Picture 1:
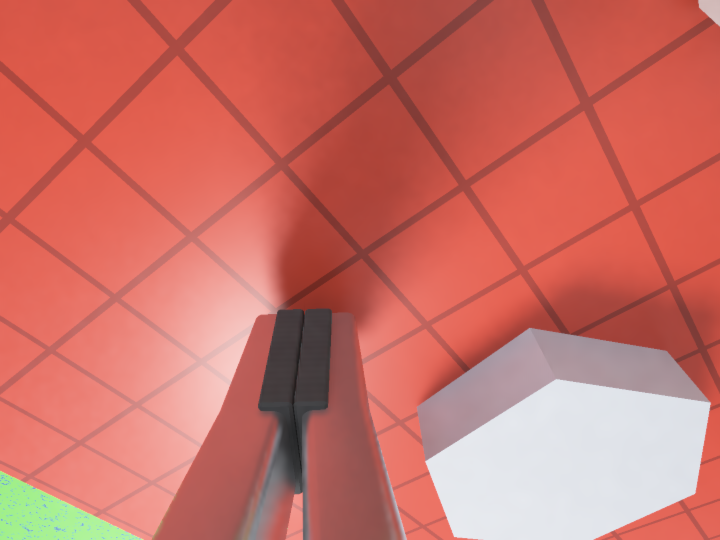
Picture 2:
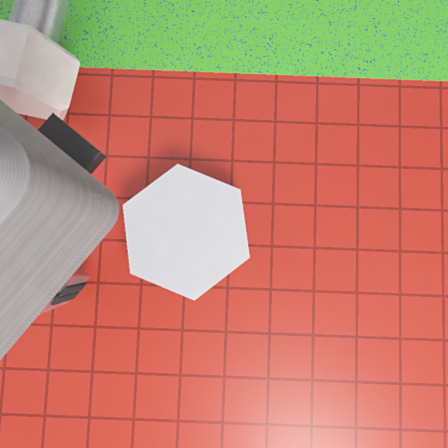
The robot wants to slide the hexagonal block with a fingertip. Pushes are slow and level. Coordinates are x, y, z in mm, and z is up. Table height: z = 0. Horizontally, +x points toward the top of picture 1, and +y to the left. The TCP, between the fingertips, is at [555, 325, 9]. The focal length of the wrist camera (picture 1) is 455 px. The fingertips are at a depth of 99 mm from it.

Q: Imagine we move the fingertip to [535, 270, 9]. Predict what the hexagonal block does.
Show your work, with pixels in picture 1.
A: The push goes from [308, 353] to [540, 411].
In picture 1, it goes mostly right.
The center of mass is at [553, 449].
The push's line passes above the center of mass.
Pushing right, above the center of mass, turns it clockwise.
Answer: It slides, and turns clockwise by about 15° (seen from above).
